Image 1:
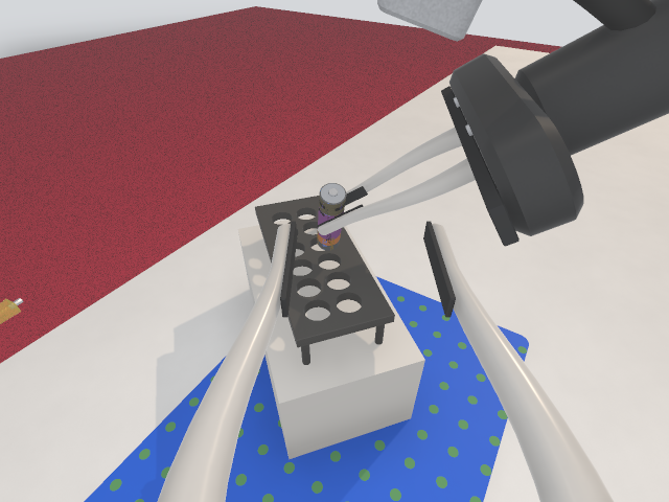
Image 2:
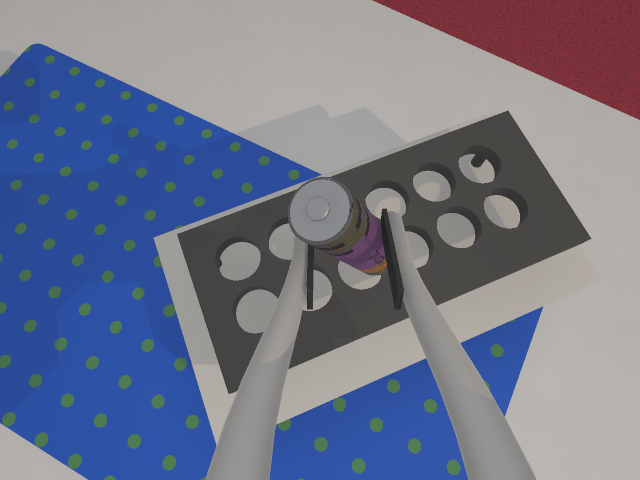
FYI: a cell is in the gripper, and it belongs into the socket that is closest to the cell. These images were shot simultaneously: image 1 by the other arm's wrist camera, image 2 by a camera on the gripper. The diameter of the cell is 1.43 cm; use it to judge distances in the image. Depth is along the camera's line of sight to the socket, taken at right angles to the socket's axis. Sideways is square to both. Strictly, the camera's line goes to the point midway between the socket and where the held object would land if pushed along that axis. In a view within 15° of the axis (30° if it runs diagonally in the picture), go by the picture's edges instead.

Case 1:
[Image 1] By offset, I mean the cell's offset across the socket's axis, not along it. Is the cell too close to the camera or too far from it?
Too far
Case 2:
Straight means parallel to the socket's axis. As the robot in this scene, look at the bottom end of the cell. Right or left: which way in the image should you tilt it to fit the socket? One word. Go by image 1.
right
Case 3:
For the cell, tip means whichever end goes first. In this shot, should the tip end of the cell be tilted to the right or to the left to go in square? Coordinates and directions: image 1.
It should be tilted to the right.
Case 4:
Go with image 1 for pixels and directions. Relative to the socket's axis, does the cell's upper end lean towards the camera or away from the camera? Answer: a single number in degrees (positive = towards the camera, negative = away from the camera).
21
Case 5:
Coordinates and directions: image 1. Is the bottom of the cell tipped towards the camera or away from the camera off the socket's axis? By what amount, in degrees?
away, 21°
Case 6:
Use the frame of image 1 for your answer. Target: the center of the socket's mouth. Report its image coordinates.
(329, 261)
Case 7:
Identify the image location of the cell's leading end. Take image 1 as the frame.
(328, 241)
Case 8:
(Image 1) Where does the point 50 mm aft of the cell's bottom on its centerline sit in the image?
(333, 193)
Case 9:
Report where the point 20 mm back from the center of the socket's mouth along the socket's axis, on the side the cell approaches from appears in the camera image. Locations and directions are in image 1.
(328, 236)
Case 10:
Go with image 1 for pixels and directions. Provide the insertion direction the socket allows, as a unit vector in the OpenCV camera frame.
[0.00, 0.76, 0.64]
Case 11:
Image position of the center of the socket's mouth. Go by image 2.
(360, 266)
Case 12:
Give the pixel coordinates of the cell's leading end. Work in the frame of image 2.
(375, 252)
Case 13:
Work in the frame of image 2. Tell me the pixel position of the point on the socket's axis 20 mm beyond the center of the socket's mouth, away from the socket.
(367, 249)
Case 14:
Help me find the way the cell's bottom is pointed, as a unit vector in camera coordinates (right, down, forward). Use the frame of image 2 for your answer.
[0.35, 0.20, 0.91]
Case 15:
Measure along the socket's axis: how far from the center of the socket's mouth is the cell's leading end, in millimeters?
14.0 mm
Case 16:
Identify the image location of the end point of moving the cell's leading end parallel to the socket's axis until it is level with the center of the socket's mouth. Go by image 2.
(370, 264)
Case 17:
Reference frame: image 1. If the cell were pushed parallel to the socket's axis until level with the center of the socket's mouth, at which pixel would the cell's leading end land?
(328, 257)
